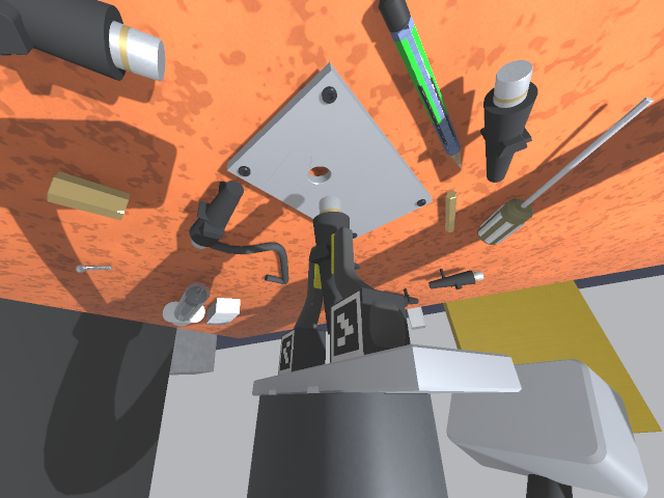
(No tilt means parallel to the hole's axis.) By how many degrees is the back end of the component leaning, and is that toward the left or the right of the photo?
3°, toward the left.
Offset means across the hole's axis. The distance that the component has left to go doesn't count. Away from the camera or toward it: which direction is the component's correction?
Away from the camera.
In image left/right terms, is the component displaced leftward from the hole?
No
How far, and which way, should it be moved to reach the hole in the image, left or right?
3.4 mm left
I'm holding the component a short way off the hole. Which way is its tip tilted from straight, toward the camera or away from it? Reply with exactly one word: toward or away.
toward
